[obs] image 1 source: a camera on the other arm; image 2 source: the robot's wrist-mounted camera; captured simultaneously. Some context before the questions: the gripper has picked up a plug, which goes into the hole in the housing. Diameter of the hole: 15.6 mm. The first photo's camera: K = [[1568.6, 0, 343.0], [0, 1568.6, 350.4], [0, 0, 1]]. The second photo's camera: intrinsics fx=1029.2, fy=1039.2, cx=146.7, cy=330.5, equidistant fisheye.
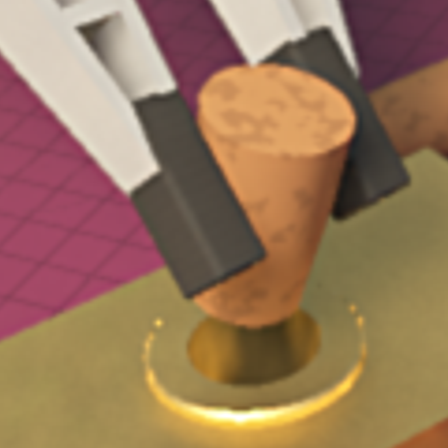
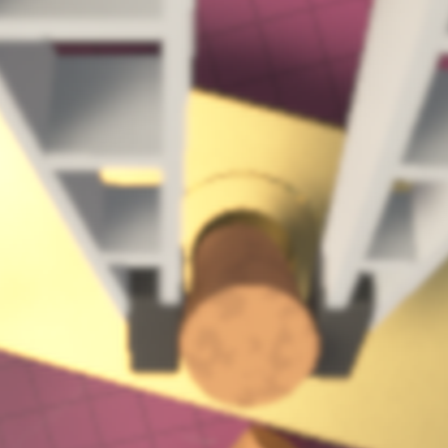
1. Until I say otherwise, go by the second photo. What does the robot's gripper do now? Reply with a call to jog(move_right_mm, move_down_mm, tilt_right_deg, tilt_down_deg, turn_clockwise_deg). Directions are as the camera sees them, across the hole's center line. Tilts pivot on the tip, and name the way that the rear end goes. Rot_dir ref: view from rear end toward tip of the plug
jog(0.0, 0.3, -7, -13, 0)
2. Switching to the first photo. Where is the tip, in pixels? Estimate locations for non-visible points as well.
[244, 287]
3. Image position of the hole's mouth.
[254, 341]
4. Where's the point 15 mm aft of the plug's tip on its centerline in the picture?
[264, 180]
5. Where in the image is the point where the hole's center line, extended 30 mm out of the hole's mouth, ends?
[222, 116]
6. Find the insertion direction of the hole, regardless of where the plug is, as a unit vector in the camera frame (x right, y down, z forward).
[0.07, 0.77, 0.64]
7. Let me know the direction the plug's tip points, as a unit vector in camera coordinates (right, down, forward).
[-0.18, 0.72, 0.67]
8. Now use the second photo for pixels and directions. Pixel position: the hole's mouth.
[241, 261]
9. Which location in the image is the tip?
[238, 268]
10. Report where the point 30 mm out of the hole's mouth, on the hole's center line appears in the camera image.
[224, 303]
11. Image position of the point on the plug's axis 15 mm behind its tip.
[244, 315]
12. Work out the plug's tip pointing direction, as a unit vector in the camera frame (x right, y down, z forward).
[0.03, -0.44, 0.90]
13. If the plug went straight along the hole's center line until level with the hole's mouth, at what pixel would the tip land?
[241, 259]
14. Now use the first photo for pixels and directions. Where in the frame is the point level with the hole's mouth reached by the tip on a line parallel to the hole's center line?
[252, 340]
